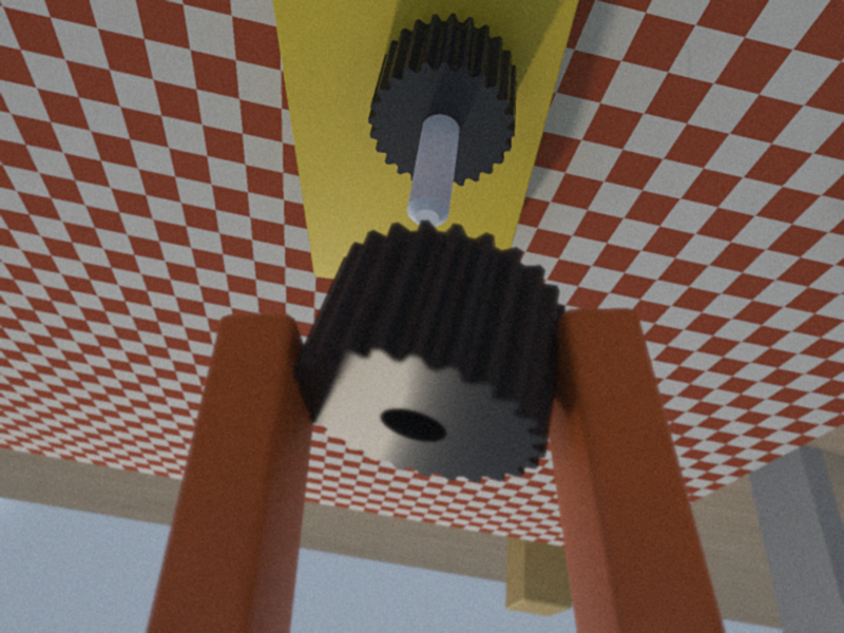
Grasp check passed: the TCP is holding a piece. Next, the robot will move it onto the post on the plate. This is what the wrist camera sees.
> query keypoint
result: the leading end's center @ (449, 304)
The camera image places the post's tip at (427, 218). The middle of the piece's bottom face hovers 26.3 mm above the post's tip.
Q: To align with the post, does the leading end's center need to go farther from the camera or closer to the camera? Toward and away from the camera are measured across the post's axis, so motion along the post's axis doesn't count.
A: farther
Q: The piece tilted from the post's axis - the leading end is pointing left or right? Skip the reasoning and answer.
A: right
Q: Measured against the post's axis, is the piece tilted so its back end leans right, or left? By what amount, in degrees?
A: 8° left
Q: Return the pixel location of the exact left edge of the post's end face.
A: (415, 216)
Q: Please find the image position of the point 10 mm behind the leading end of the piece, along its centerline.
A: (428, 374)
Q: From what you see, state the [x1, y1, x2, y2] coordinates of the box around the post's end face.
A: [415, 209, 439, 226]
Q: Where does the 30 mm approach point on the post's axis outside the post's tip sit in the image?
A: (402, 375)
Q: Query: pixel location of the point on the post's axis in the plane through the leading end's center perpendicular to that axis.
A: (406, 352)
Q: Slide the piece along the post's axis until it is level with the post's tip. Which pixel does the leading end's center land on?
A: (464, 162)
